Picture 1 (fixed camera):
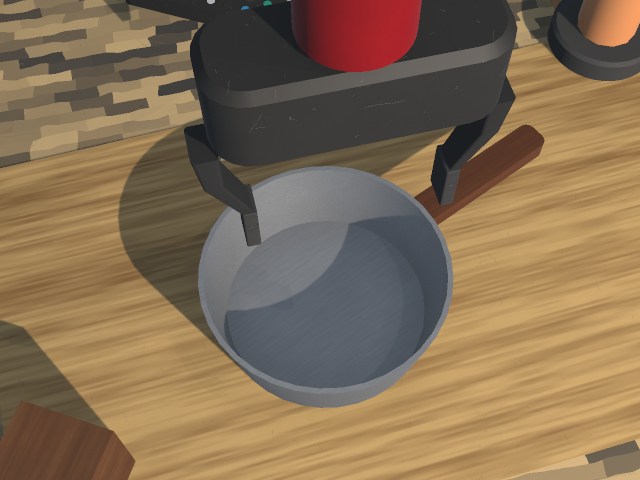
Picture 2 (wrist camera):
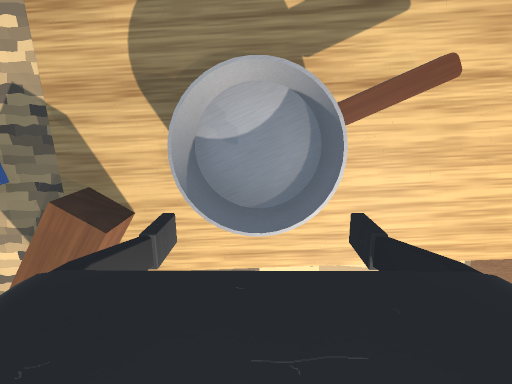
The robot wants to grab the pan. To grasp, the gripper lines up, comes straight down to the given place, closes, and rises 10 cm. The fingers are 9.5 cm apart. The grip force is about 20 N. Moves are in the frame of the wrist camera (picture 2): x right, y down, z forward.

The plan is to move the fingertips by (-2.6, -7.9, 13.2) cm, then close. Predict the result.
A finger hits the pan on the way in.

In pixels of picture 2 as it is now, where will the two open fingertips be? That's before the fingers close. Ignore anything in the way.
(186, 133) and (280, 132)

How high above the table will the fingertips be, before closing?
3.4 cm
